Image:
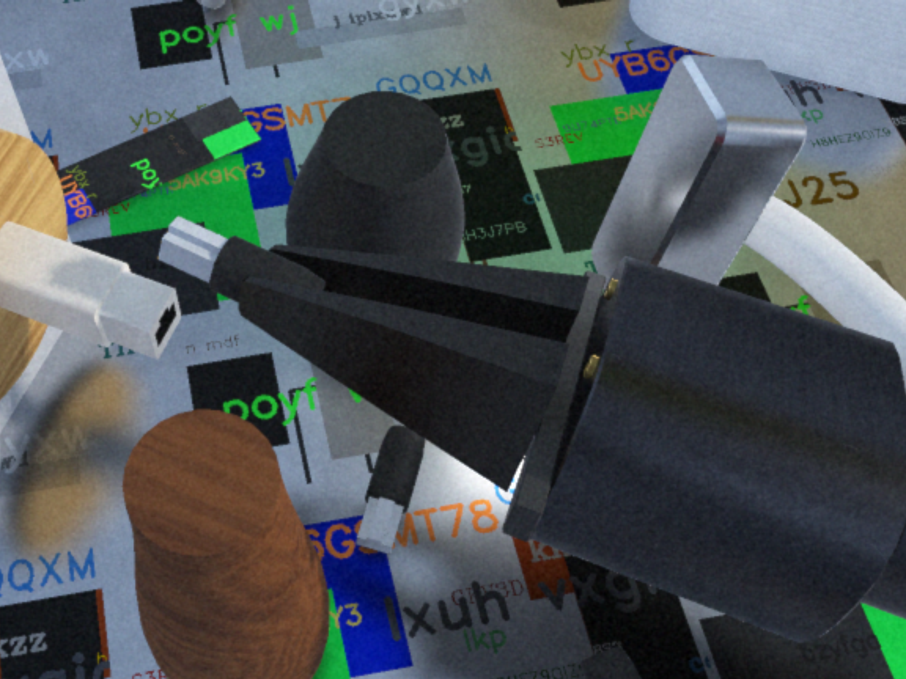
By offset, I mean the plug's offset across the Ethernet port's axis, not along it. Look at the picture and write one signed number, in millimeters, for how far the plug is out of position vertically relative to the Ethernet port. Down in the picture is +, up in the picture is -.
-22.2 mm
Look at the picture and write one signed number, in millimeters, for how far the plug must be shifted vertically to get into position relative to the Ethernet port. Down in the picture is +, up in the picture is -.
+22.2 mm
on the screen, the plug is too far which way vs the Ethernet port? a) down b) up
b
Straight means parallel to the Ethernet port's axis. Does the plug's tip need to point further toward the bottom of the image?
Yes
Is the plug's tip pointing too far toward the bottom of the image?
No
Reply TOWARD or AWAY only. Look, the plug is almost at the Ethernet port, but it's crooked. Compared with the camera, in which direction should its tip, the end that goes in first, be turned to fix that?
AWAY
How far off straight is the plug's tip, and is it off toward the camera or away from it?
6°, toward the camera
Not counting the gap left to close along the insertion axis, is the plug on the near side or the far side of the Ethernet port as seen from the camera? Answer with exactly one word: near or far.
near
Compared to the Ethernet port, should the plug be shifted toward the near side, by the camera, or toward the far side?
Toward the far side, 19.9 mm.
